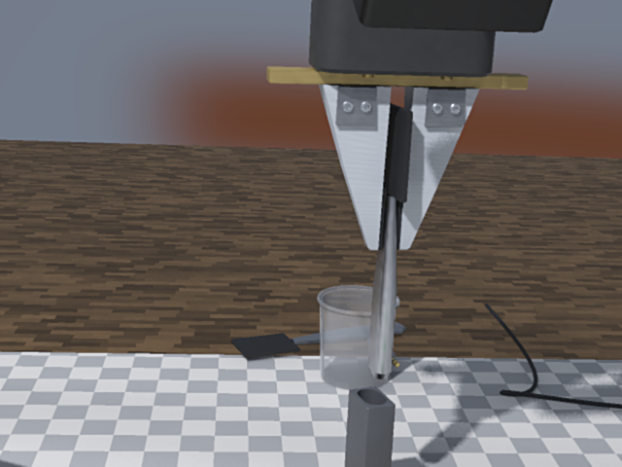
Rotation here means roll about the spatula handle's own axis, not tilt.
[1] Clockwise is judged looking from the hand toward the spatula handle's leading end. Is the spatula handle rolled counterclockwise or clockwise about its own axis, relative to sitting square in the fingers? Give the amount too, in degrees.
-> counterclockwise, 8°
